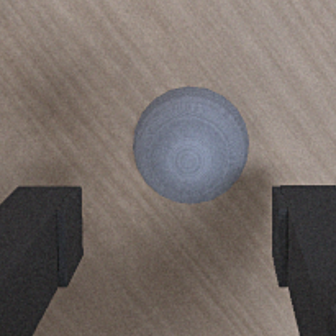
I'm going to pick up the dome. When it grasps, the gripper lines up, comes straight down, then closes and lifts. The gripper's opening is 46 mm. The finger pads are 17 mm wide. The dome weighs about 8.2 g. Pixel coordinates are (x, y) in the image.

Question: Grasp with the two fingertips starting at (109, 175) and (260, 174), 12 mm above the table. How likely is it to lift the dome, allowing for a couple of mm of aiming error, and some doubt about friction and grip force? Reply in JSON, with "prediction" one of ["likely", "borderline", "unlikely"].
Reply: {"prediction": "borderline"}
